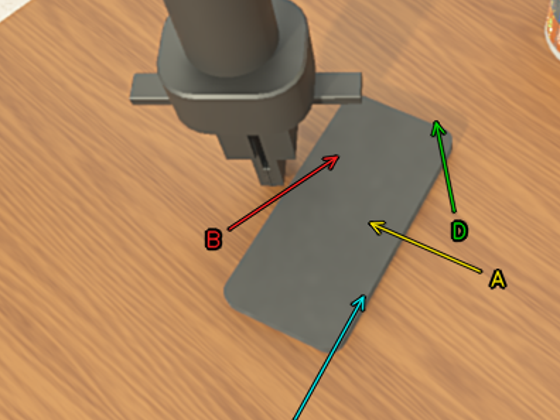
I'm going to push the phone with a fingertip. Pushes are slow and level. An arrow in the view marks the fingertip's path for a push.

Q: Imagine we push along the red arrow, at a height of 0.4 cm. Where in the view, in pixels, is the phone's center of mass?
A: (344, 214)

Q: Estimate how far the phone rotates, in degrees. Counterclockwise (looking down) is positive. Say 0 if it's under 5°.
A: -10
